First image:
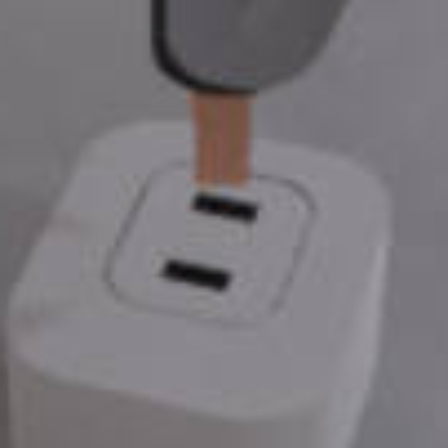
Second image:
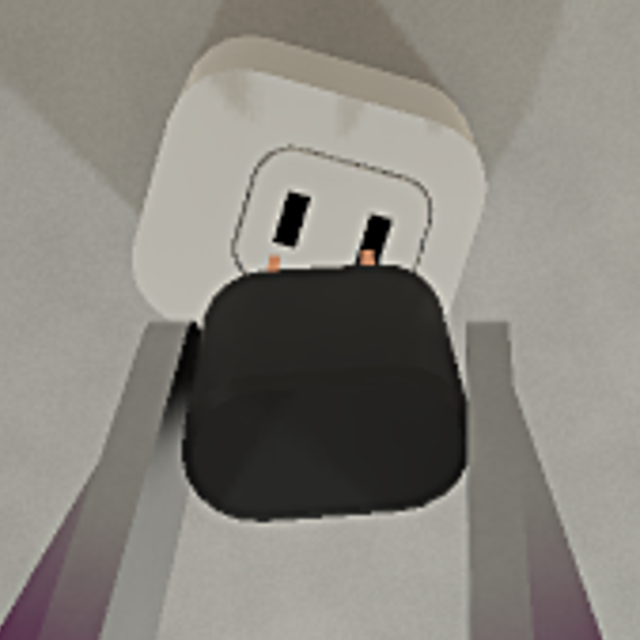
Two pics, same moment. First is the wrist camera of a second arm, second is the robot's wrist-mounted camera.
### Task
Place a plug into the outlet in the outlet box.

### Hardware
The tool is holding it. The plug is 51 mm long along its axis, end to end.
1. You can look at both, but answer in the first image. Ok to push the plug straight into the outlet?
Not yet. Roll the plug 19 degrees clockwise, as seen from its back end. Move the plug 0.6 mm to the left and 1.6 mm away from the viewer. Then push it straight in.

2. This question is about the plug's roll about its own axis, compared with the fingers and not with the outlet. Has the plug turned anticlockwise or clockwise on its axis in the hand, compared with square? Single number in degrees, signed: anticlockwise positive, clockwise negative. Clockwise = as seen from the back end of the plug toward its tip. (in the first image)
1
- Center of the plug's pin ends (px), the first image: [218, 149]
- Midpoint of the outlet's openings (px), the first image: [210, 240]
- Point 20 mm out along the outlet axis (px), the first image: [214, 116]
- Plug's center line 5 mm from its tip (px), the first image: [219, 116]
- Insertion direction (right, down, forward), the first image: [-0.02, 0.75, 0.66]
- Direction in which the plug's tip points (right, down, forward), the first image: [-0.02, 0.76, 0.65]
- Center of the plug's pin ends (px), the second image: [321, 273]
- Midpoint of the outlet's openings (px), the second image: [332, 230]
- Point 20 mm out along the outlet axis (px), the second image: [333, 278]
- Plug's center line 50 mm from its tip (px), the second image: [329, 444]
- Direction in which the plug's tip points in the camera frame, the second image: [-0.11, -0.21, 0.97]
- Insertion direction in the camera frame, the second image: [-0.08, -0.21, 0.97]
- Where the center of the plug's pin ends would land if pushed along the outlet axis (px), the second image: [322, 234]
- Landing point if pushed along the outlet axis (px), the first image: [215, 249]

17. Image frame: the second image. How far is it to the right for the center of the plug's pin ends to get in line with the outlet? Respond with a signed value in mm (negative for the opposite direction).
1.6

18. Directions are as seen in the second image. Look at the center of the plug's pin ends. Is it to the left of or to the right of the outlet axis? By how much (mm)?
Left, 1.6 mm
